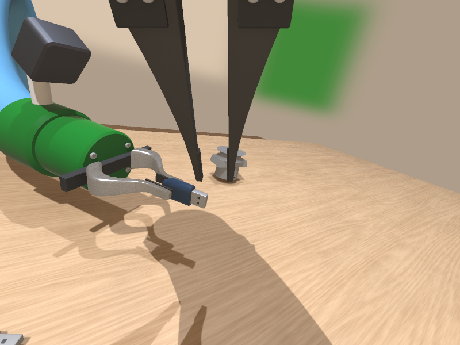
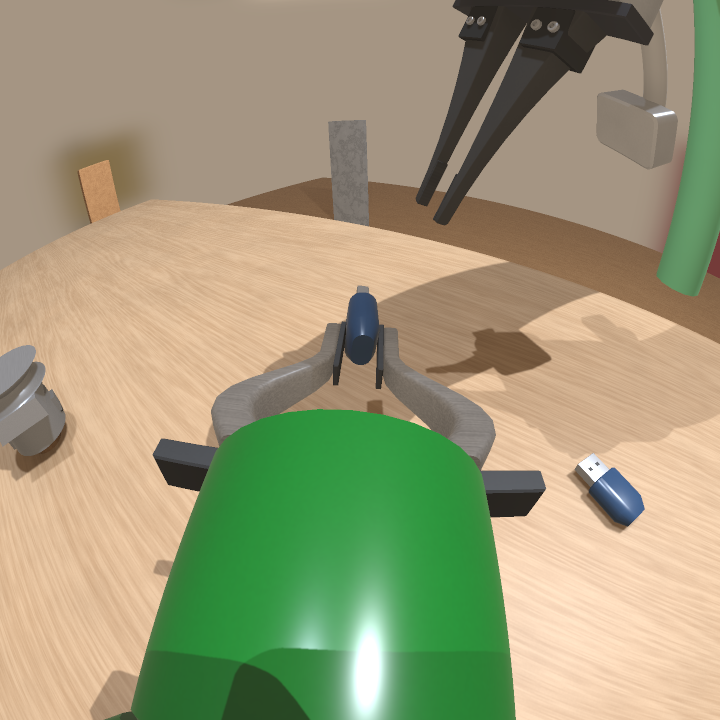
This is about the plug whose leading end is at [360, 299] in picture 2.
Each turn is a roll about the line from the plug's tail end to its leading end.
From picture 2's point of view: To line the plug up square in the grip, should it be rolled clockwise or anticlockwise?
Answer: anticlockwise
